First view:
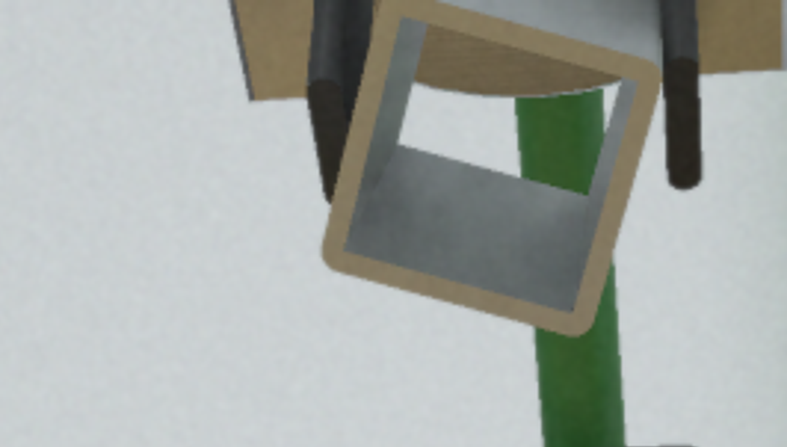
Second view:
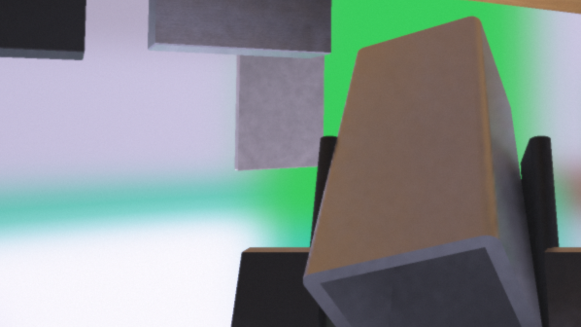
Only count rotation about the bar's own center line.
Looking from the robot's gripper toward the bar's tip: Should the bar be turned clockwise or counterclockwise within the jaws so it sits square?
Clockwise
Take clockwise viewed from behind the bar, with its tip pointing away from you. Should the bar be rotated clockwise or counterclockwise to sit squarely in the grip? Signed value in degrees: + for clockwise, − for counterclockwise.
+19
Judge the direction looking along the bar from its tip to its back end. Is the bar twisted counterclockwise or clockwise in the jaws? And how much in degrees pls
Clockwise, 19 degrees
